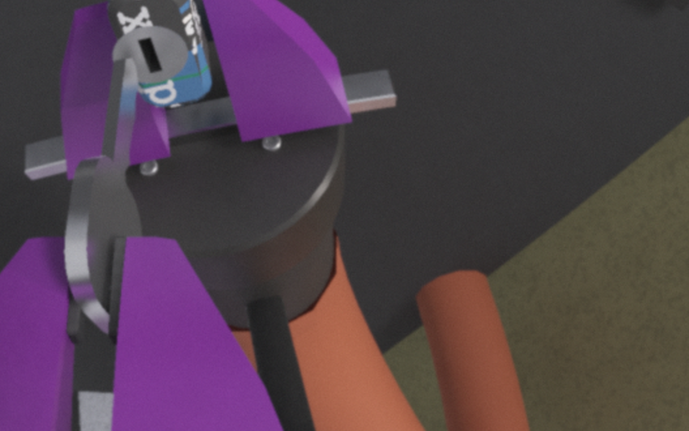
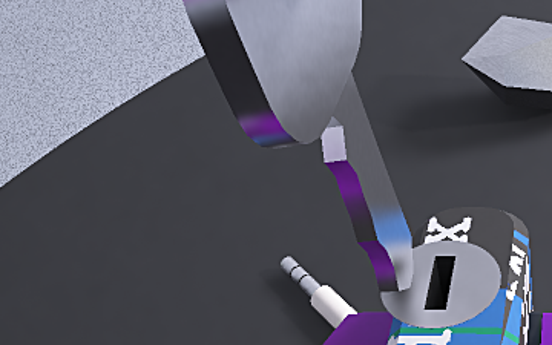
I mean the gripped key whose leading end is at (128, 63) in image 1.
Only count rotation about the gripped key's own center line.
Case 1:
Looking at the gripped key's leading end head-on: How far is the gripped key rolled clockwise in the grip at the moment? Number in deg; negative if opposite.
+13.0

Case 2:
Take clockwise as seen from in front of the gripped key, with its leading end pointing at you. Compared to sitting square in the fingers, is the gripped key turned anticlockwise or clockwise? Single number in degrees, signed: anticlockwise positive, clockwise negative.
-13.0

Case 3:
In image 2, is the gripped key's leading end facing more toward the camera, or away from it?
away

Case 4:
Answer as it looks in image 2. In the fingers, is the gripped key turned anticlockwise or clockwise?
anticlockwise

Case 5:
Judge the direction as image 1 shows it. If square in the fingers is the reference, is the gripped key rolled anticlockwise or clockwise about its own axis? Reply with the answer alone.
anticlockwise
